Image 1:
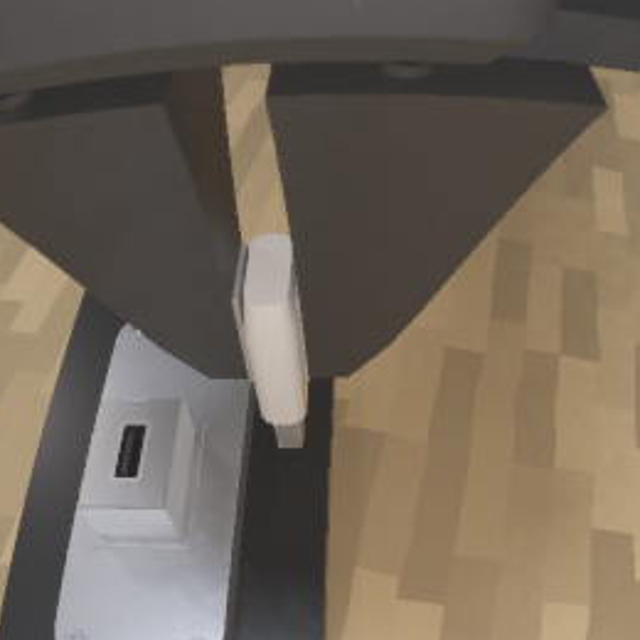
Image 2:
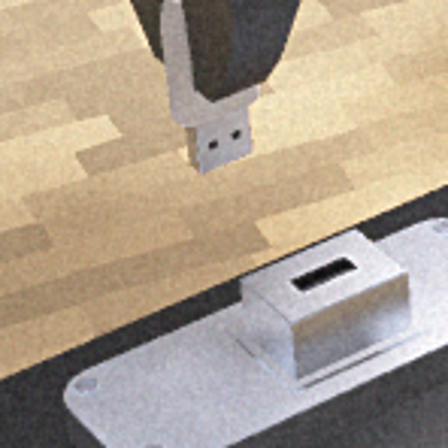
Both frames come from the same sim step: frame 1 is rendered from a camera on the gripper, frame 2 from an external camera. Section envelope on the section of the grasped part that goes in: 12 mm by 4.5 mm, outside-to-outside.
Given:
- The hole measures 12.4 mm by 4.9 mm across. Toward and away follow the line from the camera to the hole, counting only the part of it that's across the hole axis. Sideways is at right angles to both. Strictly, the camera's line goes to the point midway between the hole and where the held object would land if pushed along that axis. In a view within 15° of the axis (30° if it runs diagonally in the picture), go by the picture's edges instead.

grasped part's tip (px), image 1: [292, 421]
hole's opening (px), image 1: [130, 450]
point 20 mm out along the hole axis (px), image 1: [100, 393]
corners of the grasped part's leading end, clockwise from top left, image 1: [282, 394], [306, 394], [303, 449], [278, 449]
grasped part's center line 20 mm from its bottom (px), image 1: [281, 353]
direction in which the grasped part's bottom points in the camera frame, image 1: [0.00, 0.49, 0.87]
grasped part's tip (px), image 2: [221, 159]
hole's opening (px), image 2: [323, 274]
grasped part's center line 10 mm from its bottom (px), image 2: [216, 116]
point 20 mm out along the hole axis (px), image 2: [315, 186]
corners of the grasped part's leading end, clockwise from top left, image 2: [188, 165], [241, 143], [254, 153], [200, 176]
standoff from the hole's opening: 0.0087 m
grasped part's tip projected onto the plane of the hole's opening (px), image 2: [225, 197]
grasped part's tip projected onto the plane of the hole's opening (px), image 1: [296, 445]

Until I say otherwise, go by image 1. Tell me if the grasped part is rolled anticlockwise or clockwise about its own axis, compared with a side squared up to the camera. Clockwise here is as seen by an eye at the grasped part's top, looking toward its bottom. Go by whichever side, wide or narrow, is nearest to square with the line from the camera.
clockwise

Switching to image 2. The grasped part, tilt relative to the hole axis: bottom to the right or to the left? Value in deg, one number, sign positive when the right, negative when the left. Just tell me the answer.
0.0

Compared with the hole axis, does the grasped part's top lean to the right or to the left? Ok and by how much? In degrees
0.0°

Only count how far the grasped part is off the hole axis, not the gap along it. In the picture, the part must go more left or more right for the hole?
More right

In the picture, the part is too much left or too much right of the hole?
Too much left
